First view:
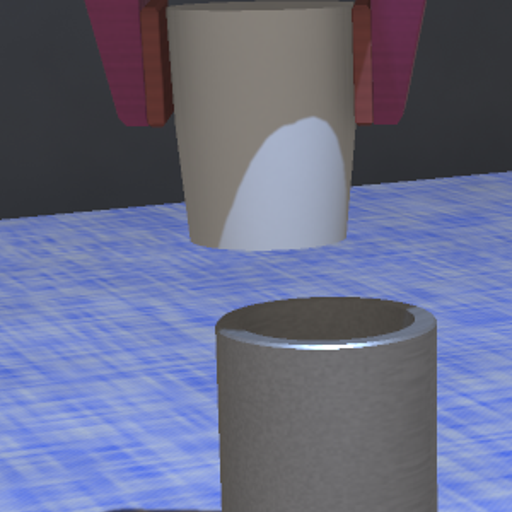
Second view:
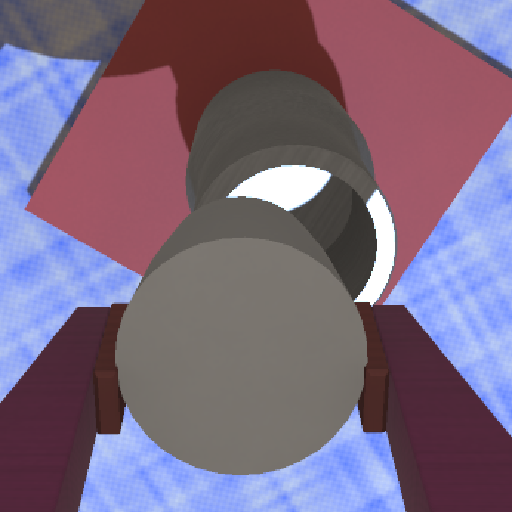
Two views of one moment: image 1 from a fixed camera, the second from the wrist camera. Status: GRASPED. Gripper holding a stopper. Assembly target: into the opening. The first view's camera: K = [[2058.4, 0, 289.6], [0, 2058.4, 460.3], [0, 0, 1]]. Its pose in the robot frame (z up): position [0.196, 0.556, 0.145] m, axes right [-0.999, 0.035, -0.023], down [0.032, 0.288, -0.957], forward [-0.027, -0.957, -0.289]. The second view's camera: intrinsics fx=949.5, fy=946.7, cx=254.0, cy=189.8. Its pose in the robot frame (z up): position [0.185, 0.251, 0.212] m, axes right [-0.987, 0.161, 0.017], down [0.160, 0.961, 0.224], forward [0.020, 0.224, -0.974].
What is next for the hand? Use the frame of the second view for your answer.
Move the stopper 0.74 cm to the right. Then push it straight in.
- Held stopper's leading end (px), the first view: (268, 237)
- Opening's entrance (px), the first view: (326, 319)
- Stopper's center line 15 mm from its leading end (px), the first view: (265, 122)
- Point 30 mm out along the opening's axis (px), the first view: (321, 91)
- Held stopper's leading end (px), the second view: (240, 273)
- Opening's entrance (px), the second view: (293, 247)
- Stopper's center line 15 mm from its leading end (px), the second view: (241, 311)
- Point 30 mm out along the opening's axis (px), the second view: (308, 324)
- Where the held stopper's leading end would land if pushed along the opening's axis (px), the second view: (240, 249)
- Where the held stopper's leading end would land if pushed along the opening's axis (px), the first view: (270, 319)
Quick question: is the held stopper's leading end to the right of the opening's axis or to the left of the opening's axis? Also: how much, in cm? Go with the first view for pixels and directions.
0.74 cm left
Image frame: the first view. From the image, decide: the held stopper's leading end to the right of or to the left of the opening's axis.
Left
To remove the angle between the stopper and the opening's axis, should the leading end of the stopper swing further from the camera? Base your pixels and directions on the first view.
Yes
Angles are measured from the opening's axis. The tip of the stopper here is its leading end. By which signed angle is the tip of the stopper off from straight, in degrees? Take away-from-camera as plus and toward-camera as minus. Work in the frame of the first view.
-2°
